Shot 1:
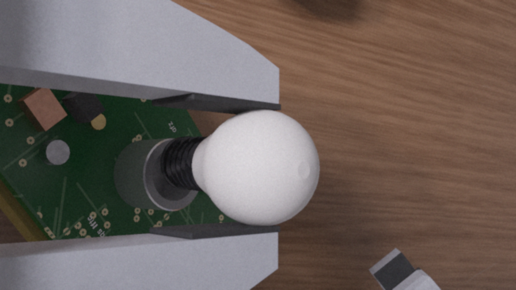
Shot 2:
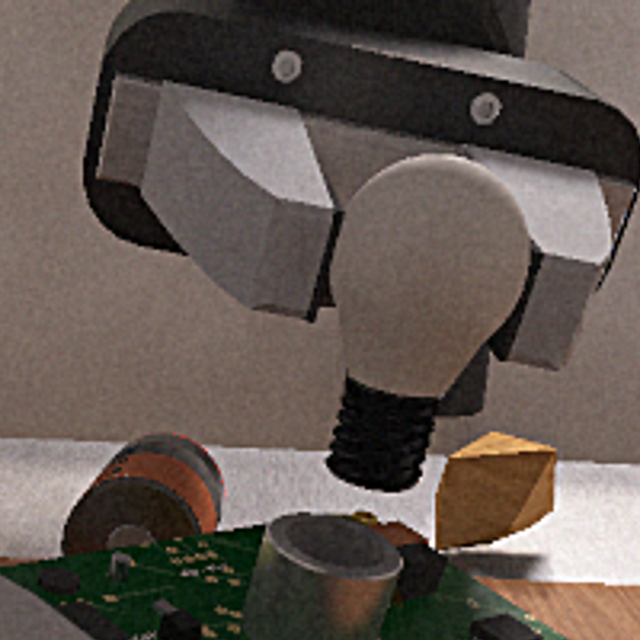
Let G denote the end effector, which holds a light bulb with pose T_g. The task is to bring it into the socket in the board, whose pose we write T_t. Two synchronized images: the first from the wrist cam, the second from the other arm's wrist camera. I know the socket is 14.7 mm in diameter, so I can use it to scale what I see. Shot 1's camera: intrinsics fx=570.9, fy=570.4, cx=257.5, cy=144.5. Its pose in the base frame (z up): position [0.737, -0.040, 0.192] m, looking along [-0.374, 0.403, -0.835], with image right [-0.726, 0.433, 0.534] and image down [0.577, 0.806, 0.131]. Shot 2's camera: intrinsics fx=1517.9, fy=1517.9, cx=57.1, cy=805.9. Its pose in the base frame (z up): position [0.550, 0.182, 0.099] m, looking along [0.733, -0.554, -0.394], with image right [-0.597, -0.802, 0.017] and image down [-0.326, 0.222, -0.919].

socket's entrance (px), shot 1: [174, 174]
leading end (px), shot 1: [181, 162]
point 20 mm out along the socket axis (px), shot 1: [222, 174]
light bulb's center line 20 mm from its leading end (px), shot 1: [231, 165]
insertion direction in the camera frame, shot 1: [-0.71, 0.03, 0.70]
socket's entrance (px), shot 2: [334, 543]
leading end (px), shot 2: [371, 474]
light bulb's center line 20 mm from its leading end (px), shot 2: [407, 335]
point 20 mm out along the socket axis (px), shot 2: [376, 412]
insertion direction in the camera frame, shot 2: [-0.18, 0.80, 0.58]
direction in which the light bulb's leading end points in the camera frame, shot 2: [-0.13, 0.82, 0.55]
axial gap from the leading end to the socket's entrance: 9.3 mm
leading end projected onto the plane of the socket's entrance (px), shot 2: [352, 533]
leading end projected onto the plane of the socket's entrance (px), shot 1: [160, 162]

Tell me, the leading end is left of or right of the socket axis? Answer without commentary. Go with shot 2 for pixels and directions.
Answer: right

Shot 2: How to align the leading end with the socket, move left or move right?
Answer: left

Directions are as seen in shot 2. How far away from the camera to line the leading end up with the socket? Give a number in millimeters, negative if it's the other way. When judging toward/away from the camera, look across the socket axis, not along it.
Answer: -5.5

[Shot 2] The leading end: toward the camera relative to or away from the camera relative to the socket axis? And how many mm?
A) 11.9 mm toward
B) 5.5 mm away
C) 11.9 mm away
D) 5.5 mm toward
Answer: B

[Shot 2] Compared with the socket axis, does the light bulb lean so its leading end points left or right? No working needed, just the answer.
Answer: right

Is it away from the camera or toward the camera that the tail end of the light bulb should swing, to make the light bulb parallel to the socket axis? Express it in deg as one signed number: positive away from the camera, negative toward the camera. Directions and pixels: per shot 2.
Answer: -1

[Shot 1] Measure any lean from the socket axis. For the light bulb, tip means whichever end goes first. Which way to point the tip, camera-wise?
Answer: Toward the camera.

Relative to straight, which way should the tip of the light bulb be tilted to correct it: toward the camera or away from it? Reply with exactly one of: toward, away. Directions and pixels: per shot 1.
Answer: toward
